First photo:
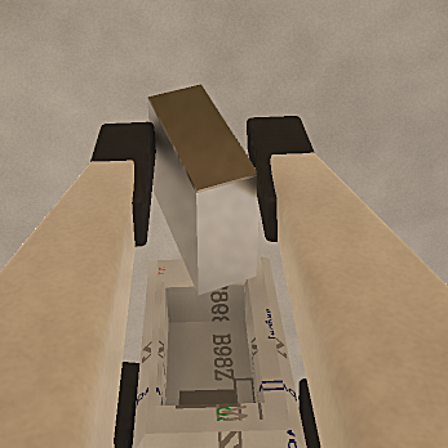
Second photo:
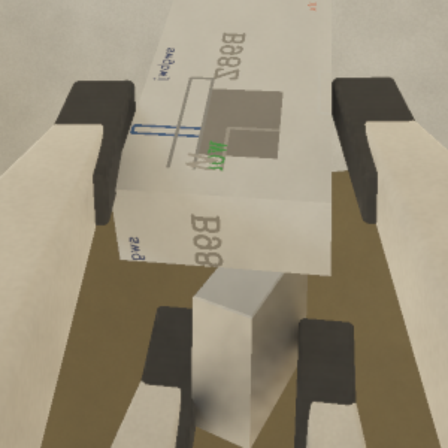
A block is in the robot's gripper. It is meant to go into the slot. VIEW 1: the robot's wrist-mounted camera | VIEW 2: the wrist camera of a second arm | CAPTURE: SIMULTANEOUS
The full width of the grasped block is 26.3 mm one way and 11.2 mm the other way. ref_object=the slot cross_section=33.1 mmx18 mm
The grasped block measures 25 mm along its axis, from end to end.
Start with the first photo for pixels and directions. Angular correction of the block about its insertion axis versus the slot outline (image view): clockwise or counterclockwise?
clockwise
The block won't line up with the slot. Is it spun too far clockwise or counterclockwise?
It's spun 20° too far counterclockwise.
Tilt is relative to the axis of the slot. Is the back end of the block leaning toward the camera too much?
Yes
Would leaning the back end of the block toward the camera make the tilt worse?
Yes
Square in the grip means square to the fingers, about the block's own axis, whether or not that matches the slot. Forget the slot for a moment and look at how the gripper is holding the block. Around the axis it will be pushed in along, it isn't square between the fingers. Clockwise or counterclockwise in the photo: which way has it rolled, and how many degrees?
counterclockwise, 19 degrees
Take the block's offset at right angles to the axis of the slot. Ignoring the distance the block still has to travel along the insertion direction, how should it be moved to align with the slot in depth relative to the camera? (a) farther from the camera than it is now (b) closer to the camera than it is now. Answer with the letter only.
a
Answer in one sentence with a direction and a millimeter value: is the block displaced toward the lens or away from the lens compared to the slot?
It is displaced 1.9 mm toward the lens.
